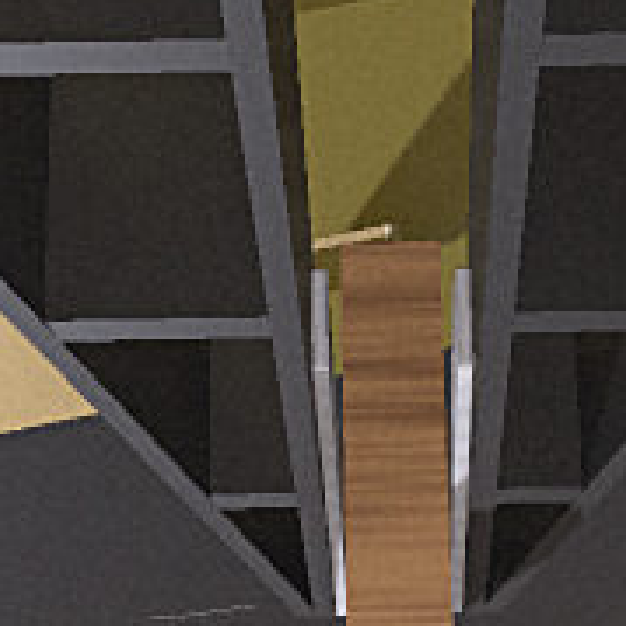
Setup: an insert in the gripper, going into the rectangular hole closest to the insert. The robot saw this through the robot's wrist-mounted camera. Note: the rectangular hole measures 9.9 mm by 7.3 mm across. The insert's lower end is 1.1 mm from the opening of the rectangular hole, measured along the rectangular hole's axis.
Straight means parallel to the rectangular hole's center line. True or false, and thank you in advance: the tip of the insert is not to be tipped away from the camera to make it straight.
True

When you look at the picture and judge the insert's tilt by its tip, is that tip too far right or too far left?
The tip is too far right.

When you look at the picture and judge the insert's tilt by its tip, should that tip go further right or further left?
The tip should go further left.

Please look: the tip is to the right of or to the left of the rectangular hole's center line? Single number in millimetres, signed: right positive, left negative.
+3.7

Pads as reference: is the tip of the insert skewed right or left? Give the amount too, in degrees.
0.0 deg

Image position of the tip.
(390, 263)

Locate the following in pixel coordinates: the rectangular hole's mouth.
(346, 261)

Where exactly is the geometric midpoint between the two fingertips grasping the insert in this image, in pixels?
(398, 574)

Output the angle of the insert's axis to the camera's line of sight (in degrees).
51.3 deg

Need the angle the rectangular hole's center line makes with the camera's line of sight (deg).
53.7 deg

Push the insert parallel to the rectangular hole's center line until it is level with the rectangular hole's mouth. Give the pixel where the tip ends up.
(387, 252)

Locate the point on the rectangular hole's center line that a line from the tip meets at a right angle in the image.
(349, 271)
